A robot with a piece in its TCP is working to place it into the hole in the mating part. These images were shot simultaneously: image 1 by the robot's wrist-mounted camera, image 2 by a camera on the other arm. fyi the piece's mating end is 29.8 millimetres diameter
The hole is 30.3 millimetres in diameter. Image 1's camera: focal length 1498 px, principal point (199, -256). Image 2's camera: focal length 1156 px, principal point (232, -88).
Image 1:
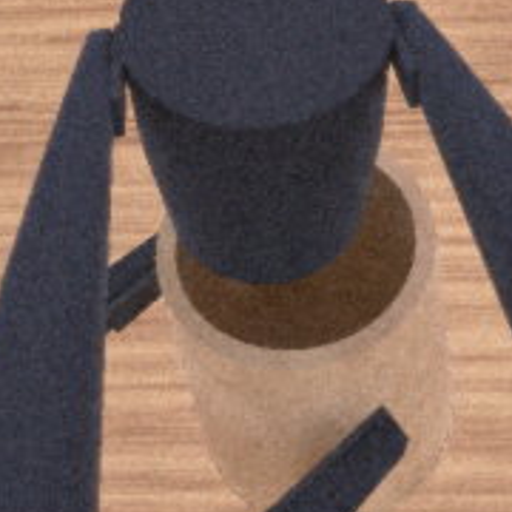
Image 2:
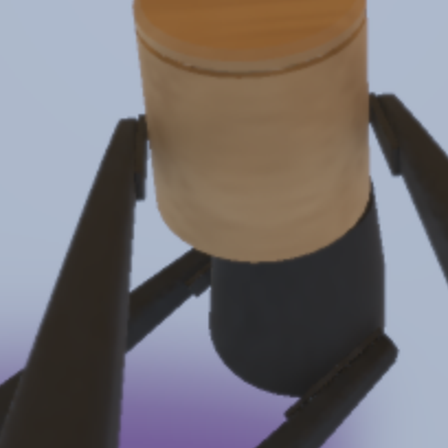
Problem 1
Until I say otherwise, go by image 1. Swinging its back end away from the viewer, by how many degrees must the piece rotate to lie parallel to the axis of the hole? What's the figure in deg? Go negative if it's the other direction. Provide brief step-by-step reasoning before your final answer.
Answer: Leading end at (265, 201)
30 mm back along its center line: (255, 35)
If it were straight, that would be at (231, 36)
The difference has a component of 2.4 px toward the viewer
At about 6.3 px/mm, that's 2.4 / 6.3 = 0.4 mm
Its back end leans asin(0.4 / 30) = 1° that way, so its leading end points away from the viewer
So: 1
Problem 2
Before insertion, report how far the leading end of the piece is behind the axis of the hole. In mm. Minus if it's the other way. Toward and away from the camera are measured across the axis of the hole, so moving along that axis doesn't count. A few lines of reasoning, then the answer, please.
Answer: Image 1: leading end at (265, 201), hole at (294, 240)
Image 2: leading end at (299, 187), hole at (262, 184)
Let g be the gap along the axis, d the offset away from image 1's camera, and s the offset to the right in image 1
s ≈ -2.5 mm
In image 1 it looks 5.3 mm out along the axis: 0.6 g + 0.8 d + 0.01 s = 5.3
In image 2 it looks 0.9 mm out along the axis: 0.77 g - 0.29 d - 0.57 s = 0.9
Solving: g = 1.4 mm, d = 5.6 mm
So: 5.6
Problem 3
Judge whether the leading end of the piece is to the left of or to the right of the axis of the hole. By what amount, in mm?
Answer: left, 2.5 mm
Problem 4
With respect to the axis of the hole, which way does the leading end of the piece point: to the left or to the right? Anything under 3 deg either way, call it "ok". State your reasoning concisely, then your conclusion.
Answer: Leading end at (265, 201)
30 mm back along its center line: (255, 35)
If it were straight, that would be at (231, 36)
The difference has a component of 24.0 px to the right
At about 8.63 px/mm, that's 24.0 / 8.63 = 2.8 mm
Its back end leans asin(2.8 / 30) = 5° that way, so its leading end points to the left
So: left
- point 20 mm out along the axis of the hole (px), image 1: (273, 134)
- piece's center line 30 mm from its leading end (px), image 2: (296, 311)
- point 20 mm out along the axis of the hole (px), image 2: (268, 276)
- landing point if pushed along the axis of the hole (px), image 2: (299, 181)
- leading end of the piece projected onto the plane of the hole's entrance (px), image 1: (267, 208)
